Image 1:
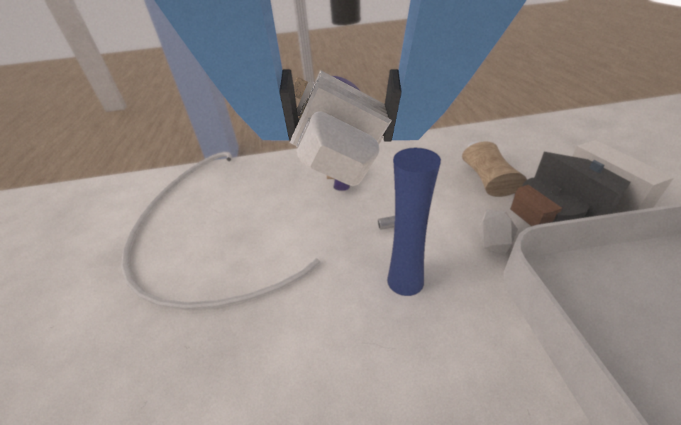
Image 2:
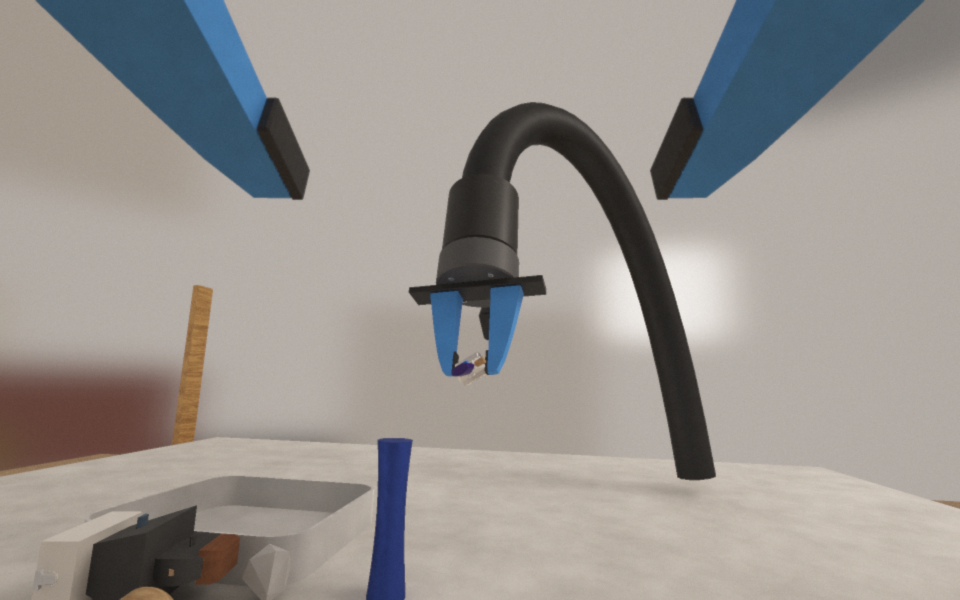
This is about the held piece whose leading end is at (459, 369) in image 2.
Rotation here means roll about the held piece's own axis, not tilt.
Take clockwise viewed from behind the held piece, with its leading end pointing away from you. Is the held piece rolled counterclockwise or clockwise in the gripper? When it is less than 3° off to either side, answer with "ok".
Clockwise
